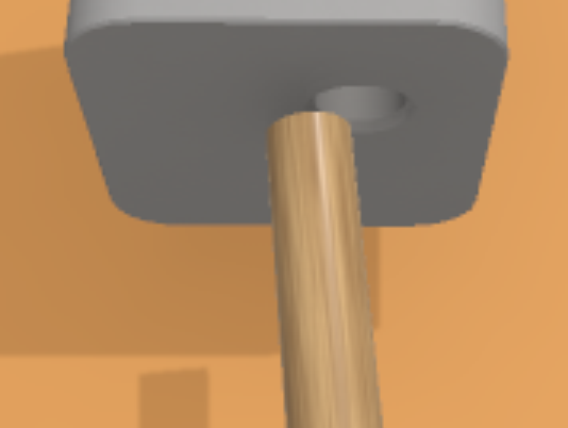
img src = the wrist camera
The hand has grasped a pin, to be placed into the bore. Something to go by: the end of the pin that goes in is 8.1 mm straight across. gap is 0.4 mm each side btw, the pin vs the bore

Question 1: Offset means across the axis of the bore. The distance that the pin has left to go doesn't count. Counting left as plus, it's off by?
5.0 mm
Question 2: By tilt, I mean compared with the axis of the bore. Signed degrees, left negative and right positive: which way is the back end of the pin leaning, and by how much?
+6°
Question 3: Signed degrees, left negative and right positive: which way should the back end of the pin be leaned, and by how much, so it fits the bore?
-6°
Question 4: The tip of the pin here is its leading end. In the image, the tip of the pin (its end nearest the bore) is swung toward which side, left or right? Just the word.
left
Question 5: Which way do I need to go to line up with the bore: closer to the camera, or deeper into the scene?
Deeper into the scene.
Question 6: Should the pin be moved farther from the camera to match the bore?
Yes
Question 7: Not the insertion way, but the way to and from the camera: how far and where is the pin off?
1.5 mm too close to the camera
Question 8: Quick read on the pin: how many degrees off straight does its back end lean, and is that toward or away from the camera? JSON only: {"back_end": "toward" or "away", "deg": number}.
{"back_end": "toward", "deg": 4}
